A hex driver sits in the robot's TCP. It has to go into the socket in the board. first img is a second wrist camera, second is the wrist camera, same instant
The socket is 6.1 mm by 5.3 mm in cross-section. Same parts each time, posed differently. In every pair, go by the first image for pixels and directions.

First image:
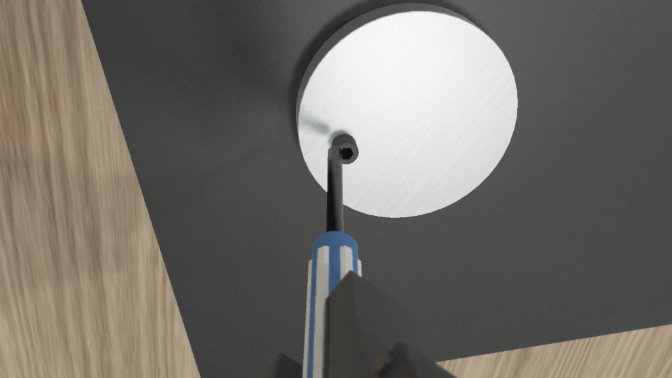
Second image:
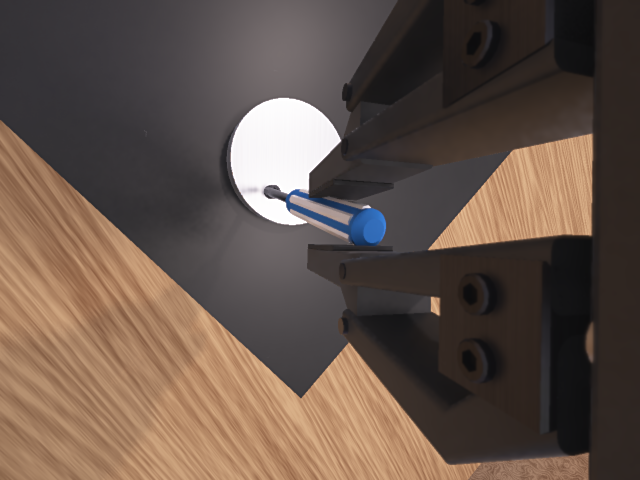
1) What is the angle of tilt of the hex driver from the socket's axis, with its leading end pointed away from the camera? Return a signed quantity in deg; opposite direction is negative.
-4
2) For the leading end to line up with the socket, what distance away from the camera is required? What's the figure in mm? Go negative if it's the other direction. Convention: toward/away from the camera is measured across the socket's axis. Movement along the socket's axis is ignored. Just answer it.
5.0
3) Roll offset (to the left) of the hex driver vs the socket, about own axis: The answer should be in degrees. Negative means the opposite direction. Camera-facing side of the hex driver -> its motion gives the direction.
-1

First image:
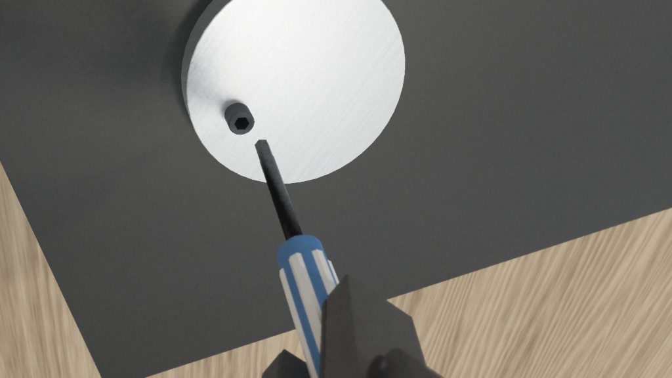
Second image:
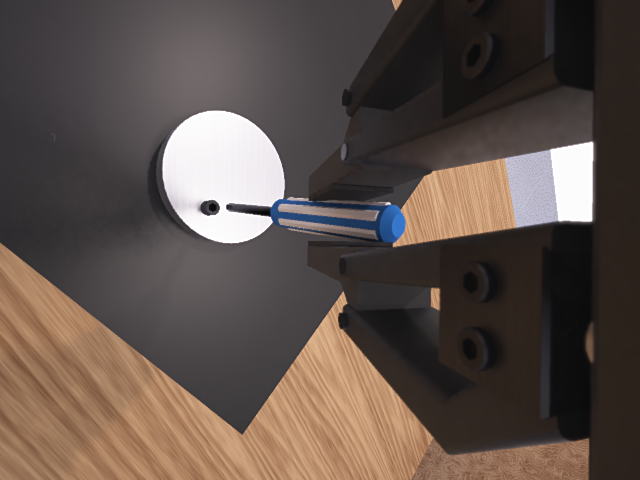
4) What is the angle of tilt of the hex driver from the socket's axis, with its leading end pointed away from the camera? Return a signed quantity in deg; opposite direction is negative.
-4
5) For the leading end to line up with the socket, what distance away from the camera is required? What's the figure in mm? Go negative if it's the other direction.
-5.2
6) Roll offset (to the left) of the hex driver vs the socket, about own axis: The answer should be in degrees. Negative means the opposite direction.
-1

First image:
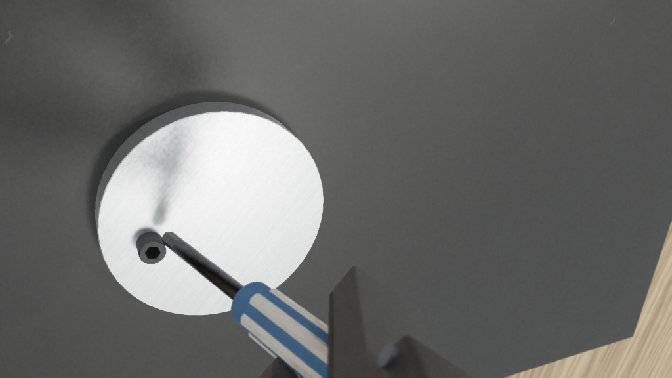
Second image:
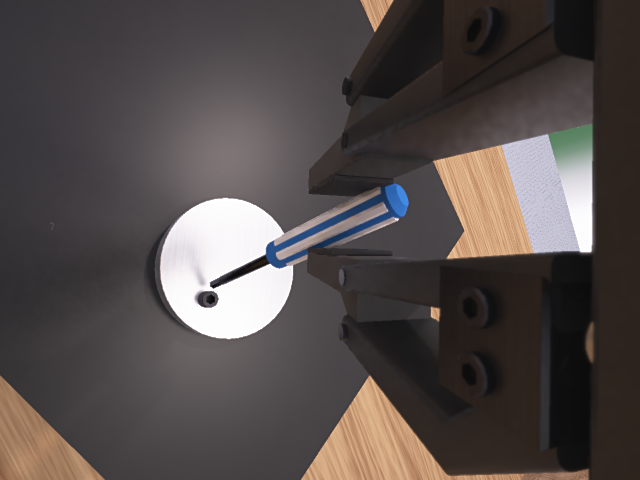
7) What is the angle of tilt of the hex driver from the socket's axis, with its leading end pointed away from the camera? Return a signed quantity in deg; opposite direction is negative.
0
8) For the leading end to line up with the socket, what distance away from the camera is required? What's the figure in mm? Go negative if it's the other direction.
5.3
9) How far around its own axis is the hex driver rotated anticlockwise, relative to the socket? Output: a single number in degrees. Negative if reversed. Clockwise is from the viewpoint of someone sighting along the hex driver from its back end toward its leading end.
-1
